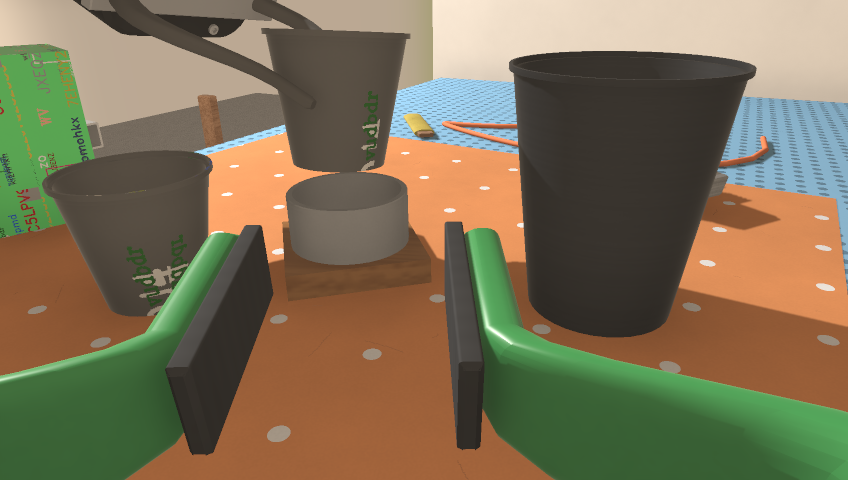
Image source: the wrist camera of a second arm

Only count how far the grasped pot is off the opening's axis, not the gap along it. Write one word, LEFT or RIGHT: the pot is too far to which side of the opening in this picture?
LEFT

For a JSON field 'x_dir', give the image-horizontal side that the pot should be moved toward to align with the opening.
right

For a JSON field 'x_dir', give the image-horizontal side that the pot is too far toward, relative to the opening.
left

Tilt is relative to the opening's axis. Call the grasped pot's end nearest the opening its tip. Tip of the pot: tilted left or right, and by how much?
Left by 3°

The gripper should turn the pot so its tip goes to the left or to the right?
So the tip goes to the right.

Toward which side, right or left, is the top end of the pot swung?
right

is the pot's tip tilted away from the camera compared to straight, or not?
no
